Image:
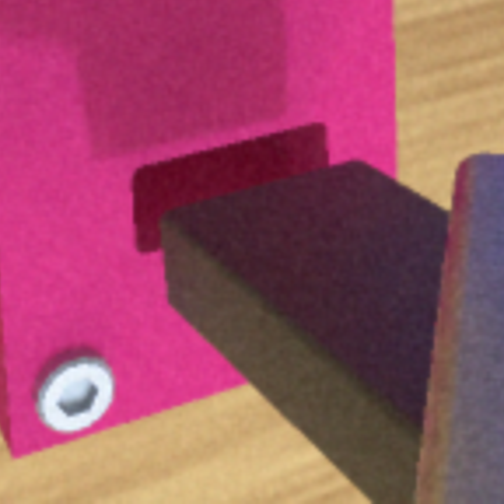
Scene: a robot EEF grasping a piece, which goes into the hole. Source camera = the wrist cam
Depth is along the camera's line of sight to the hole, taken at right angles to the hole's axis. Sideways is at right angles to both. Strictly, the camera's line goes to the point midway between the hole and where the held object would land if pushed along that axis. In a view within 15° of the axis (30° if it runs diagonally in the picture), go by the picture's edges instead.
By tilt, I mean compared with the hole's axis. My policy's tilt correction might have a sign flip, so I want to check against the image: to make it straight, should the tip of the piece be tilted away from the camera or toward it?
The tip should be tilted toward the camera.
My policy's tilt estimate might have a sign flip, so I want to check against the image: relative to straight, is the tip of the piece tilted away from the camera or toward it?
The tip is tilted away from the camera.
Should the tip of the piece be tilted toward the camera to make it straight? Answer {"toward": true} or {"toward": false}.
{"toward": true}
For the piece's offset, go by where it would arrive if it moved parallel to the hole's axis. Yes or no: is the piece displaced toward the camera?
Yes
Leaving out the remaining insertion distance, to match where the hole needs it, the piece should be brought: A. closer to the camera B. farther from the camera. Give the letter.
B
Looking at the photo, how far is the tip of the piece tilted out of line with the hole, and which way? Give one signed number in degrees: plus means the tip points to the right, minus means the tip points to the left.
-6.1°
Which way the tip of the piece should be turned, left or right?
It should be turned to the right.
